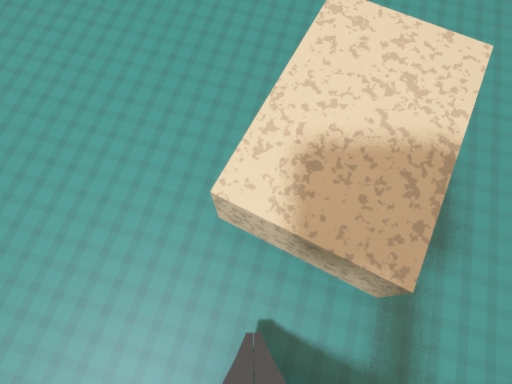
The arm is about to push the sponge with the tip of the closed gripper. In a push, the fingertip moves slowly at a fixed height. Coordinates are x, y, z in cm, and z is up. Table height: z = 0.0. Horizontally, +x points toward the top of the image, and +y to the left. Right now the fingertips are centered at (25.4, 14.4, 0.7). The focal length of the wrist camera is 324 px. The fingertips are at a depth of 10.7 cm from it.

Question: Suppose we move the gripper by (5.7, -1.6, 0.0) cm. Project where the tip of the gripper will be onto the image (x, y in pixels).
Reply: (295, 186)

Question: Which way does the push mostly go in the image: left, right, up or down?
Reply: up

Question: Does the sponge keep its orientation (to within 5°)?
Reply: No

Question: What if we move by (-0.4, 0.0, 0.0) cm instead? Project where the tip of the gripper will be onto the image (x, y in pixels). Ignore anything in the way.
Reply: (253, 359)

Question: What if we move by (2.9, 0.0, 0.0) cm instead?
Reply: (253, 257)
